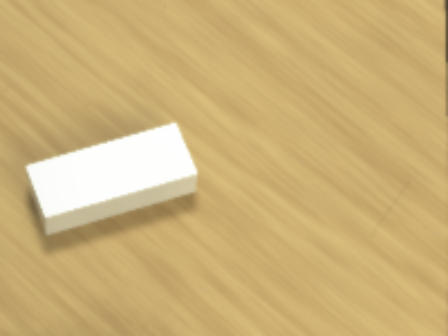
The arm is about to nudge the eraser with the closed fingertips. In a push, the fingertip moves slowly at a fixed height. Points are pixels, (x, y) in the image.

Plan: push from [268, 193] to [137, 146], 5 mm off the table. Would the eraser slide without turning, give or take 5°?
No

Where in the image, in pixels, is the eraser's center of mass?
[111, 178]

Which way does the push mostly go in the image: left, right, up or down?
left
